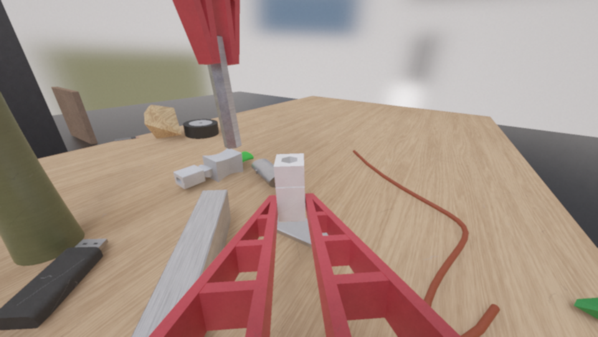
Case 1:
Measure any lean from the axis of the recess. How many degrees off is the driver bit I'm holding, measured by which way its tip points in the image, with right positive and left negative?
2°
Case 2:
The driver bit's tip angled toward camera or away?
toward
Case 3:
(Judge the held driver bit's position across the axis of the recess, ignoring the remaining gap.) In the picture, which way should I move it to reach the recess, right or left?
right
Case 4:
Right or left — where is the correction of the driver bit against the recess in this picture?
Right
